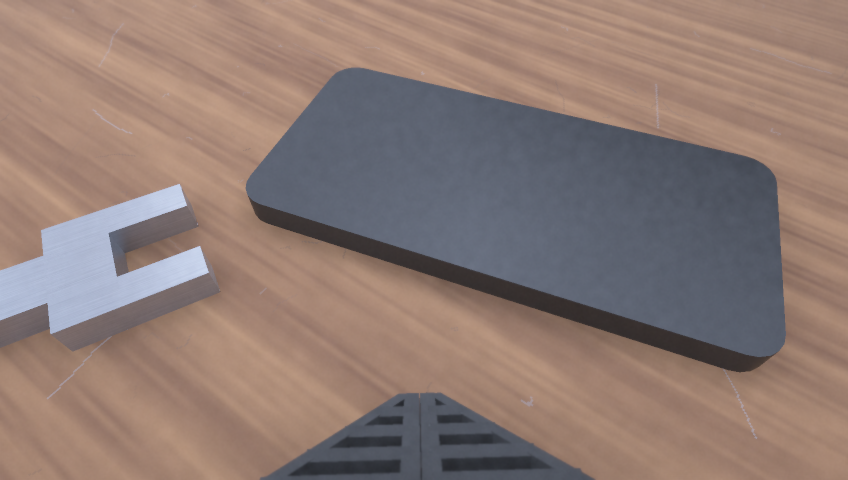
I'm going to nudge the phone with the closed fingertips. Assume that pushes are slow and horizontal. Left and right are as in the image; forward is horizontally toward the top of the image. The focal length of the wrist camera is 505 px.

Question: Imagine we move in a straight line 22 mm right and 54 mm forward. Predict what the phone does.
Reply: It slides along with almost no turn.

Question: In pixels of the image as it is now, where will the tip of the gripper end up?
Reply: [495, 227]

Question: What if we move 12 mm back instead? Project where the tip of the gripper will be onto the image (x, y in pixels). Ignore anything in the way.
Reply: [417, 464]

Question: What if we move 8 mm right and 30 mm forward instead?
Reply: [451, 299]

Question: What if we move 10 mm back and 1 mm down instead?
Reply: [419, 458]

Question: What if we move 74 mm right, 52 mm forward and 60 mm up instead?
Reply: [788, 46]

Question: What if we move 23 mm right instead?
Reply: [520, 410]
